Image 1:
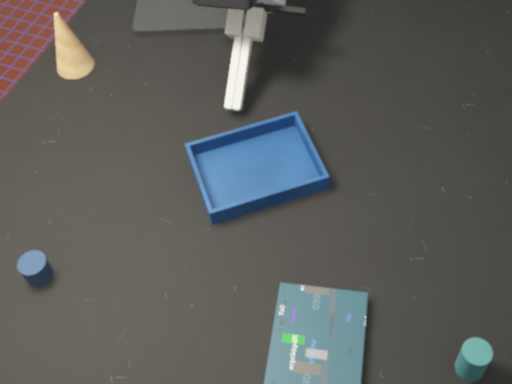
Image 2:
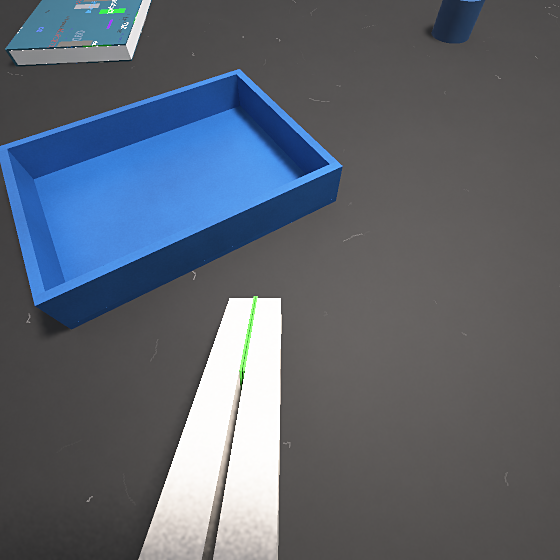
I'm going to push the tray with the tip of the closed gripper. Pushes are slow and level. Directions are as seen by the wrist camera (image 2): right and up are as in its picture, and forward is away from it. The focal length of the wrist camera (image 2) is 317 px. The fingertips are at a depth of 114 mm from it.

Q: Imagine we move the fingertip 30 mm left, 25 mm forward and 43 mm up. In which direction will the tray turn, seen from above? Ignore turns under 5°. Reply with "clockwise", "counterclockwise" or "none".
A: none

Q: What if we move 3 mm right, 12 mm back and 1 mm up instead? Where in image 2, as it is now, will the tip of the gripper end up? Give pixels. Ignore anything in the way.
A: (262, 311)
